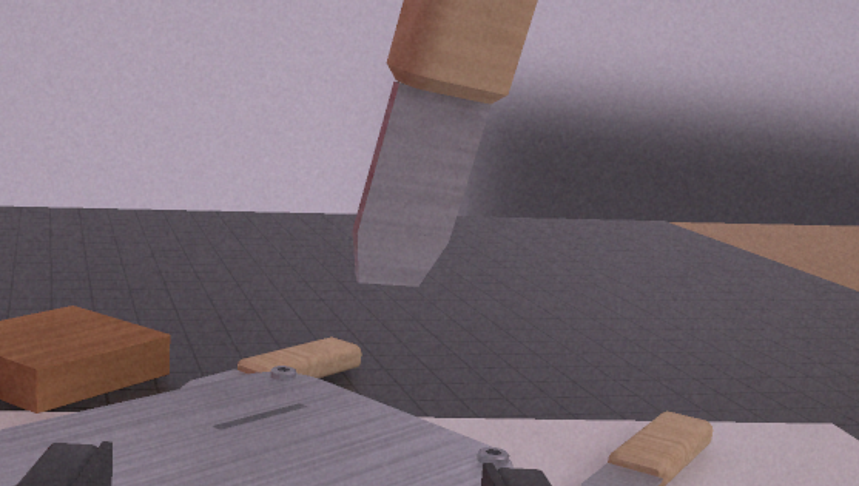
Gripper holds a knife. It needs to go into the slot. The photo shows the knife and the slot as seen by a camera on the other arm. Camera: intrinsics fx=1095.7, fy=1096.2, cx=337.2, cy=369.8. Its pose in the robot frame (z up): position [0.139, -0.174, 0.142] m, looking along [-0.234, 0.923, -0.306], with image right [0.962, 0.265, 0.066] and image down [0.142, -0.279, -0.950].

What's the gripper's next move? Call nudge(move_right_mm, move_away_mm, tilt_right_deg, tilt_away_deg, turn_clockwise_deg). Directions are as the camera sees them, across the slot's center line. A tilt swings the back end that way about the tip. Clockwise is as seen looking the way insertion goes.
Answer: nudge(-19.6, 4.4, -11, 2, -9)
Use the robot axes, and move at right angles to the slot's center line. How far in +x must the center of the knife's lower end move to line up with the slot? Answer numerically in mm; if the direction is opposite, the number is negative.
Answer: -20.0
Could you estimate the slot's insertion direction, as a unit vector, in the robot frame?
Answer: [0.00, 0.00, -1.00]
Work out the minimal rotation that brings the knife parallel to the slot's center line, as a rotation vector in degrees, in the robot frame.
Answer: [1, -12, 0]
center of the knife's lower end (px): (388, 283)
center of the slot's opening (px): (261, 416)
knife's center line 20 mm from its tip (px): (423, 163)
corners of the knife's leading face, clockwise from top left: (356, 281), (415, 285), (418, 286), (358, 282)
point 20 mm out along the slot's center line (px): (266, 302)
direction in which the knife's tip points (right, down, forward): [-0.26, 0.91, 0.34]
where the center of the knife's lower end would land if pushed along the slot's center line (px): (375, 432)
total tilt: 11.5 degrees
